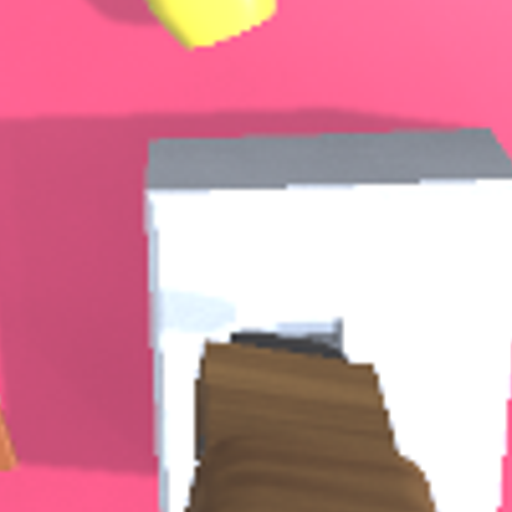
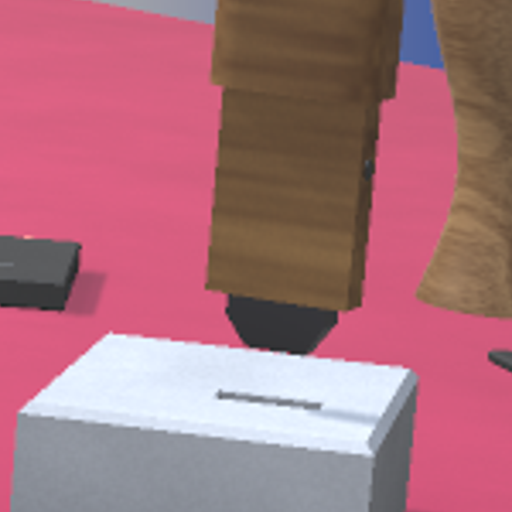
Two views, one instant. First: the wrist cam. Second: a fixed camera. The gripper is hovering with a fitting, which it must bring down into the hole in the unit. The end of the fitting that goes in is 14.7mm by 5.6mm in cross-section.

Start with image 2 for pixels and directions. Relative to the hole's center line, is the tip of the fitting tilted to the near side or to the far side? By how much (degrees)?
0°

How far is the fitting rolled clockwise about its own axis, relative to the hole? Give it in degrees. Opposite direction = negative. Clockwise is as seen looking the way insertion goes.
12

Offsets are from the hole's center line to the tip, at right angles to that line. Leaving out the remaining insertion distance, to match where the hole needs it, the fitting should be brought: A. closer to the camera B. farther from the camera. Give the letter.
B

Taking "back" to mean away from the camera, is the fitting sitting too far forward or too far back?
too far forward
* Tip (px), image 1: (280,346)
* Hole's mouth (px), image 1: (284,341)
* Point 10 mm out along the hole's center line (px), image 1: (290,378)
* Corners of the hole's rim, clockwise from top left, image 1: (228,324), (340,320), (340,358), (229,362)
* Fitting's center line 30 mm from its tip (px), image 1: (300,477)
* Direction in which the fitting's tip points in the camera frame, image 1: [0.00, -0.26, 0.97]
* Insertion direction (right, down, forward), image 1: [0.00, -0.26, 0.97]
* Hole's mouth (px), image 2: (269,399)
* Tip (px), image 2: (278,349)
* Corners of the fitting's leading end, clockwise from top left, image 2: (244,346), (253,343), (312,352), (303,356)
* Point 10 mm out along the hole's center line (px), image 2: (275,331)
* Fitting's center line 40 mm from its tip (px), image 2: (304,66)
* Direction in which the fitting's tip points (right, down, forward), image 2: [-0.08, 0.98, 0.20]
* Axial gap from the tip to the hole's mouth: 0.0081 m
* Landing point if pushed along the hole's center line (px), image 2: (273,405)
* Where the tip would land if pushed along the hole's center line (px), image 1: (276,317)
